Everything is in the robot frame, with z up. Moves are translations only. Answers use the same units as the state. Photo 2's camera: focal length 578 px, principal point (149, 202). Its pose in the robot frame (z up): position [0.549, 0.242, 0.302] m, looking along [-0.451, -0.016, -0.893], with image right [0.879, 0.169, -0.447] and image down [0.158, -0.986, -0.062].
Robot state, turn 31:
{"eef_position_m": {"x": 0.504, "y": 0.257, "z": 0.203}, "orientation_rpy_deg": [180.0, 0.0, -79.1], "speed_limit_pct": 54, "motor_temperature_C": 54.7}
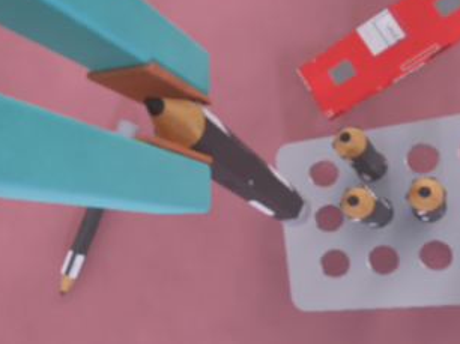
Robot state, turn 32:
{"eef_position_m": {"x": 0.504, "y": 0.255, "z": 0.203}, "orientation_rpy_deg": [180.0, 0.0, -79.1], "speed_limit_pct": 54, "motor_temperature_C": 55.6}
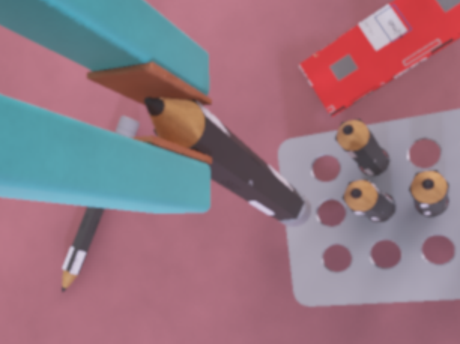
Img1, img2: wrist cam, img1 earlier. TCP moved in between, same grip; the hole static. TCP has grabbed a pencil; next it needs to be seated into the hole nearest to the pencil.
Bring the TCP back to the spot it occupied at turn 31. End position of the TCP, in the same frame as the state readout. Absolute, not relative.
{"x": 0.504, "y": 0.257, "z": 0.203}
